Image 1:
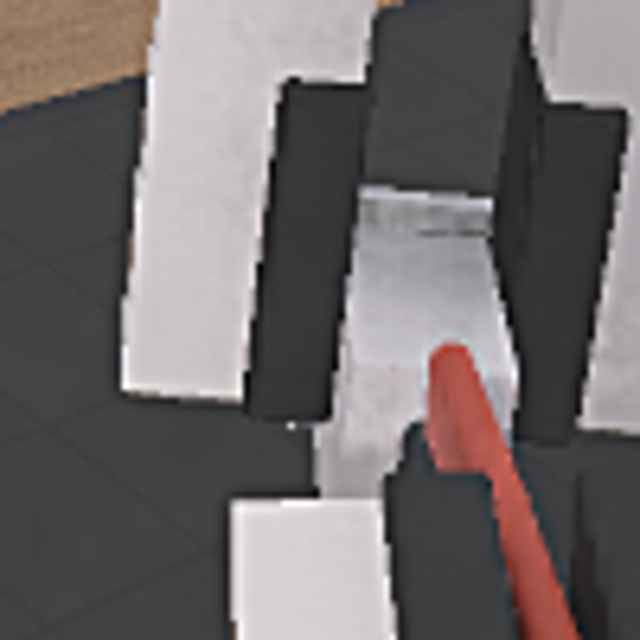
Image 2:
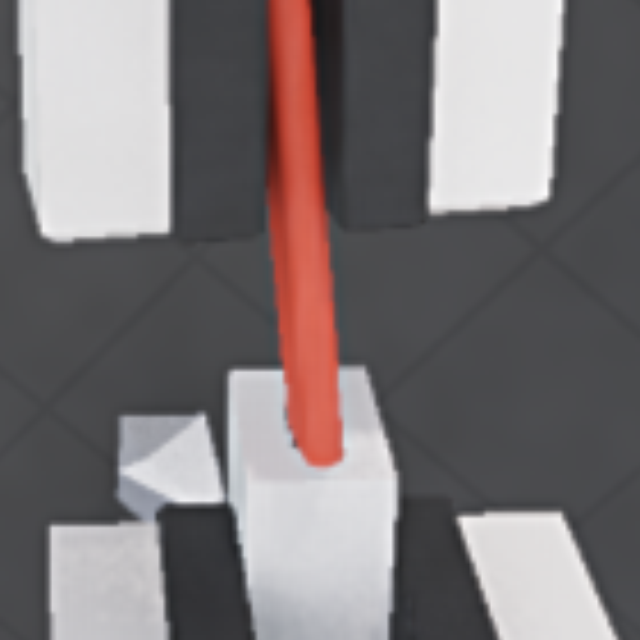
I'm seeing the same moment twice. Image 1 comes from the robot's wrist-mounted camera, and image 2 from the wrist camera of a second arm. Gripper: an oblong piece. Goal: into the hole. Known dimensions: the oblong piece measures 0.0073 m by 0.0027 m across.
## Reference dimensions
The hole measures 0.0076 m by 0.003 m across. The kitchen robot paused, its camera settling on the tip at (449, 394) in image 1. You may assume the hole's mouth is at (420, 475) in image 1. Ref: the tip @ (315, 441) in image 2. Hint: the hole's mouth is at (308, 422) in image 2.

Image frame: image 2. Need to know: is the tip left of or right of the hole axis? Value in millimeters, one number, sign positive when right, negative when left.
+0.5

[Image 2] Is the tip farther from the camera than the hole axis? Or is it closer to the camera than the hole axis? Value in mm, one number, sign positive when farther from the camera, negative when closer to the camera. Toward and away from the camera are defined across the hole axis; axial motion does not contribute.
-7.5

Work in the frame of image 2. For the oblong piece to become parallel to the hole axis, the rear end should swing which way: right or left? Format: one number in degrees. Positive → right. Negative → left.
+6

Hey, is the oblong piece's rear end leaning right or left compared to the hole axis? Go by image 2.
left

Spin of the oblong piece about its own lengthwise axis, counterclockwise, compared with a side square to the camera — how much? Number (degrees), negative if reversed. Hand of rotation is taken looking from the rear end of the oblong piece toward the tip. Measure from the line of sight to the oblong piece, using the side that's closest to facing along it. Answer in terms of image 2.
+11

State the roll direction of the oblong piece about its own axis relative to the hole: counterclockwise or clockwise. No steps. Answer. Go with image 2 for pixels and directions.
counterclockwise
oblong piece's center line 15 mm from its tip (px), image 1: (498, 532)
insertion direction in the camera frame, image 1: [-0.02, -0.33, 0.94]
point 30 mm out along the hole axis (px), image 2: (319, 32)
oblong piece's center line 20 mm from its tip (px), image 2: (293, 173)
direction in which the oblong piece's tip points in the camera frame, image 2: [0.12, 0.91, 0.39]
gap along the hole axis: 3.3 mm
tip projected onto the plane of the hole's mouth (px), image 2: (314, 482)
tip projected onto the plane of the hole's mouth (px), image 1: (444, 368)
